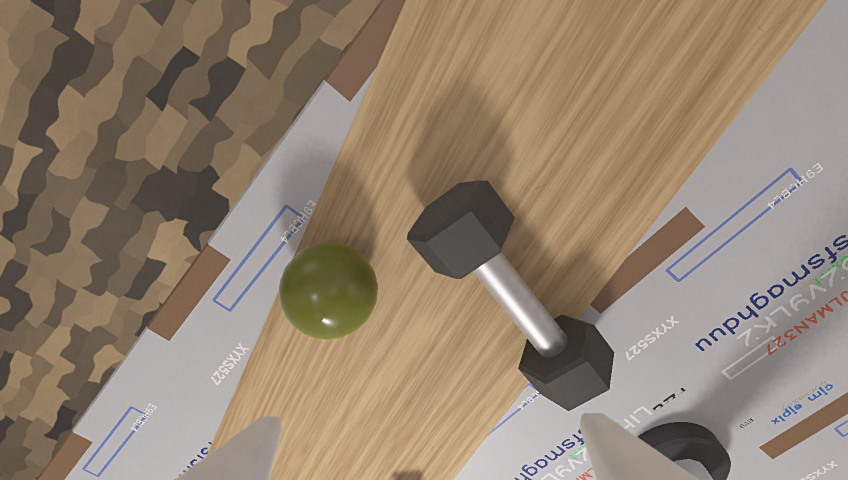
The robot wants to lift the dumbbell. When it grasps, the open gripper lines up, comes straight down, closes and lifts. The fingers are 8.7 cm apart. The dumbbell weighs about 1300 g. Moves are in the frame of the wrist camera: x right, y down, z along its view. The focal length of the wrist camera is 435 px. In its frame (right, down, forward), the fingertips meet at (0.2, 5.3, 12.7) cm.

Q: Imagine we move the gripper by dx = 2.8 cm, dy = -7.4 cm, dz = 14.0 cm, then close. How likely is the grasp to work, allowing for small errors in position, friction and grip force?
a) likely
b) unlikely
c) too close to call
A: b

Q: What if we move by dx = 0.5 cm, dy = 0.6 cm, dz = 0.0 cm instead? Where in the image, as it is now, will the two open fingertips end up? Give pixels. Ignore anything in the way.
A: (298, 444) and (597, 441)

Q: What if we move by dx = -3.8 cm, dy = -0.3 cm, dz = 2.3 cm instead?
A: (192, 386) and (444, 383)

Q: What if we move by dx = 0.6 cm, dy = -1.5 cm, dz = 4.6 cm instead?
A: (334, 337) and (553, 334)

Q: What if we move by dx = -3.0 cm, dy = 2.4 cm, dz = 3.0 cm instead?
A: (225, 455) and (467, 453)
